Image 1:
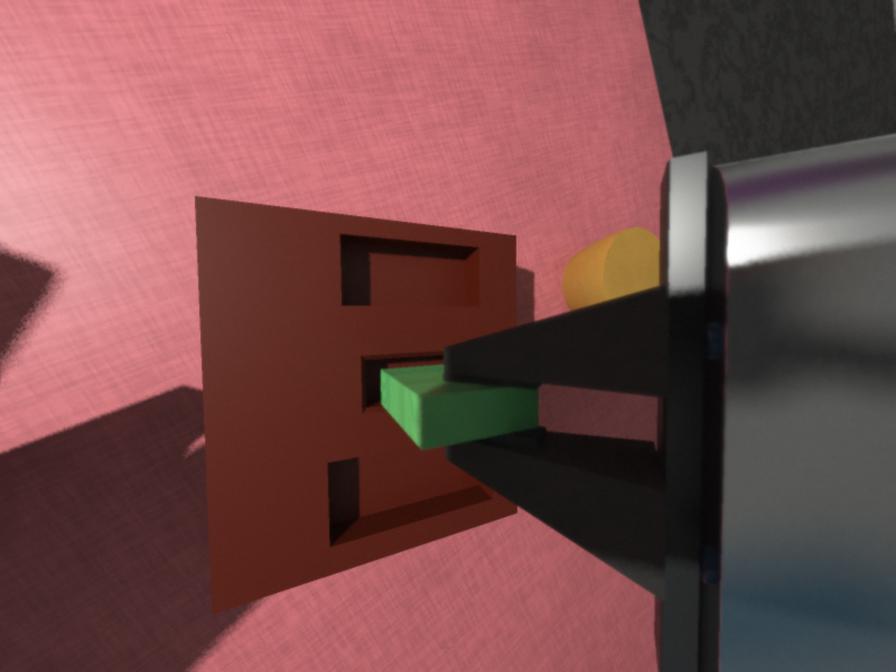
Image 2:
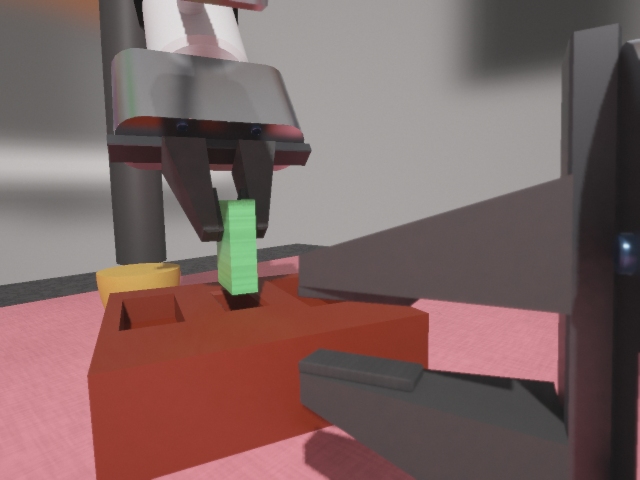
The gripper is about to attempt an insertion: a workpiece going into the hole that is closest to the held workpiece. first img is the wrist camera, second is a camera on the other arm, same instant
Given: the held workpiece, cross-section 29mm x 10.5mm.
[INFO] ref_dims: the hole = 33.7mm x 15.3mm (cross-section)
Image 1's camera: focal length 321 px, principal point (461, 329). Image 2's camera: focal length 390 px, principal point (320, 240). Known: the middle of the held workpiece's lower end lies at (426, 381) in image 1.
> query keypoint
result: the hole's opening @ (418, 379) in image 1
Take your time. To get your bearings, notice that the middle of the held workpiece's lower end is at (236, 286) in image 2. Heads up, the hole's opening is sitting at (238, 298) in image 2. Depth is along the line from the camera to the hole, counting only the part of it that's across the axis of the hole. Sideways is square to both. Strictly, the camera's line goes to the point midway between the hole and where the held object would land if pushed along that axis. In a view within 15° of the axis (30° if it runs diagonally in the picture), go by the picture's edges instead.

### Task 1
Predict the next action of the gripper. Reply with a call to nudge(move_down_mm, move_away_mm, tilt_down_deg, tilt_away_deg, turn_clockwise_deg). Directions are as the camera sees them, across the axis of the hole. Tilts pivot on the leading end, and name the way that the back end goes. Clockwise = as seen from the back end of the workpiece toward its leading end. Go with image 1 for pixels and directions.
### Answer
nudge(0.6, -0.9, 0, 0, 0)
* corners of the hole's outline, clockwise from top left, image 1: (366, 360), (463, 354), (463, 396), (367, 409)
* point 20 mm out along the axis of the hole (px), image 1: (441, 392)
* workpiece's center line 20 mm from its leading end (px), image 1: (451, 395)
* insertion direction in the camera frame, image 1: [-0.44, -0.03, 0.90]
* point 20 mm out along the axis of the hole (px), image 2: (236, 252)
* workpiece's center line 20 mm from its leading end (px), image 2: (235, 241)
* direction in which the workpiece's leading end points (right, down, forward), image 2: [0.02, 0.99, 0.10]
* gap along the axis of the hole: 4.9 mm
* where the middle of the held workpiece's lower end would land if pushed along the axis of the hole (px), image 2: (237, 297)
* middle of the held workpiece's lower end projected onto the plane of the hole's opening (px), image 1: (421, 379)
